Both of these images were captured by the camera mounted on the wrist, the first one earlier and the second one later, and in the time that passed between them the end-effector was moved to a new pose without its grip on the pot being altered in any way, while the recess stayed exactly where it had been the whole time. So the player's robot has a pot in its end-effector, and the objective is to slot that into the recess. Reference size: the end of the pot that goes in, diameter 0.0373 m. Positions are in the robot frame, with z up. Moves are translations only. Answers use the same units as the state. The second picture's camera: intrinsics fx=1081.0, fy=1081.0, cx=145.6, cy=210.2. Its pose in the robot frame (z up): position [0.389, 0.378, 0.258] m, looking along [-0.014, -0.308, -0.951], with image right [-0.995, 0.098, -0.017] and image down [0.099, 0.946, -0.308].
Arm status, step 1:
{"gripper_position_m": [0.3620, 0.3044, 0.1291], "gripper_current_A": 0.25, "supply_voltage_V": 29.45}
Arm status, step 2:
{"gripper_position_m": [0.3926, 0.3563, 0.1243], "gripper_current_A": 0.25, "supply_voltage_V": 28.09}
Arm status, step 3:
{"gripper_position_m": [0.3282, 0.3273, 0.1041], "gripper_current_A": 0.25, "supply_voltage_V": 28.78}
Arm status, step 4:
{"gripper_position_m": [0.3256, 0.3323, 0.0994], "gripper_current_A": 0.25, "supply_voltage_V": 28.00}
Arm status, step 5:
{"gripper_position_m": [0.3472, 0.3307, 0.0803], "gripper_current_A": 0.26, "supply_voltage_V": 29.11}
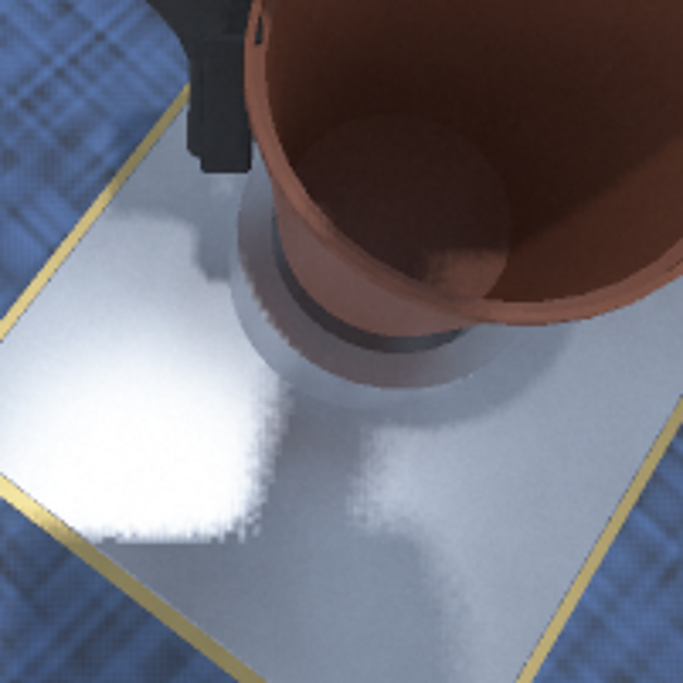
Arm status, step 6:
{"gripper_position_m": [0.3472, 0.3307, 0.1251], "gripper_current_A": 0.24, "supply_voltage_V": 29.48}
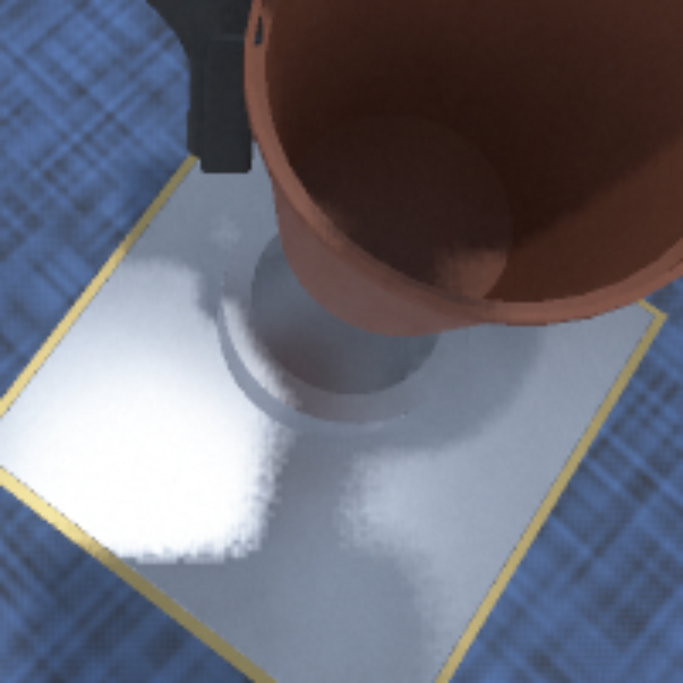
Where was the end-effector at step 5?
[0.3472, 0.3307, 0.0803]

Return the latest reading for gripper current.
0.24 A

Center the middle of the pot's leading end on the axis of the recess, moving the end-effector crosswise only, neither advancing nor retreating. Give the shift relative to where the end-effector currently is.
[-0.0009, 0.0001, 0.0000]

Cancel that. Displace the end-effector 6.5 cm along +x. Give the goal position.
[0.4122, 0.3307, 0.1251]
